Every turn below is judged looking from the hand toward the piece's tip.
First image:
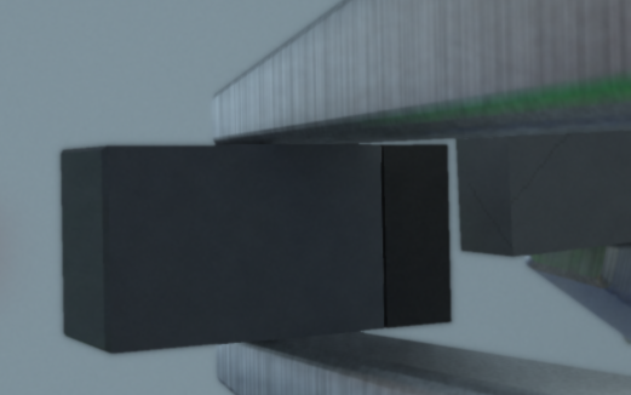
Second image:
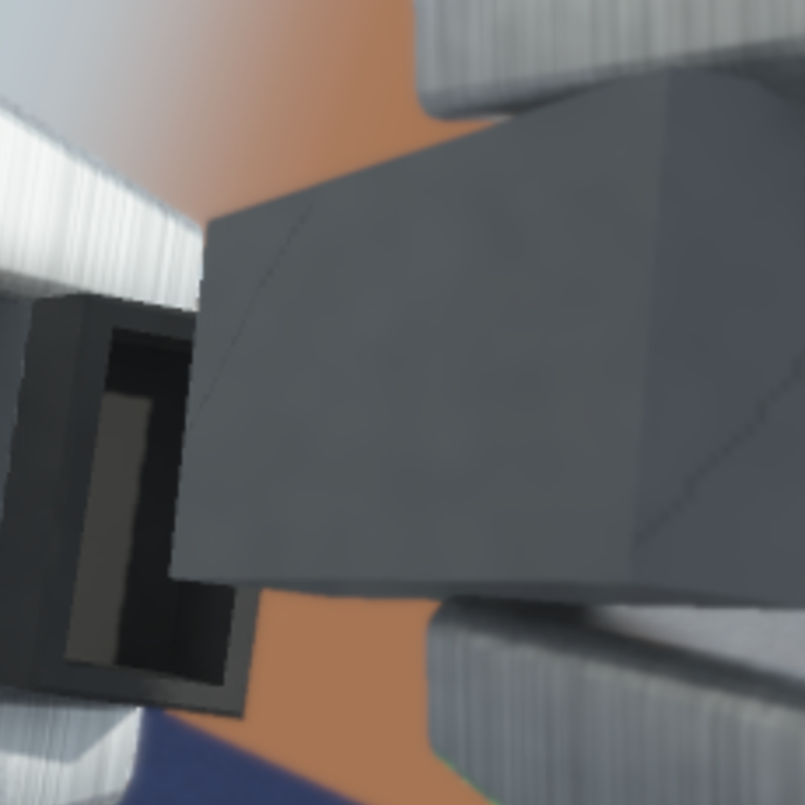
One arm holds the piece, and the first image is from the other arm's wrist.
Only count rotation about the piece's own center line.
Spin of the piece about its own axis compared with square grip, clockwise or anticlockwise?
clockwise
